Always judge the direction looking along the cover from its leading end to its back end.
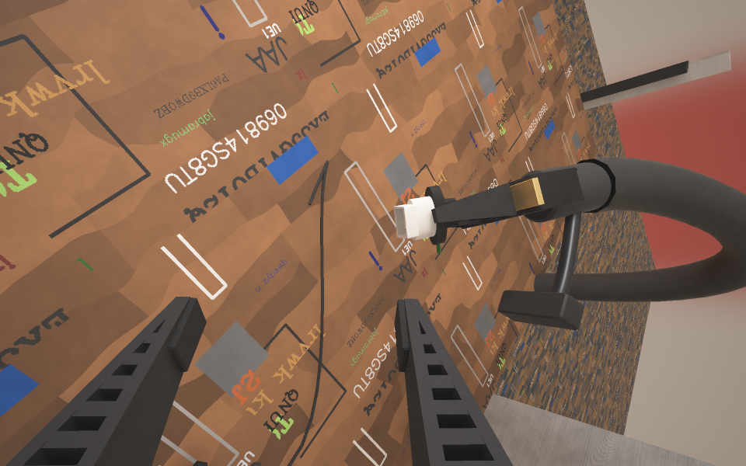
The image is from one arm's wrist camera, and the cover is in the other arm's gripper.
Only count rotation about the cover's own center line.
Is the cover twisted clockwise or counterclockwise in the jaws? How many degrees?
Clockwise, 13°
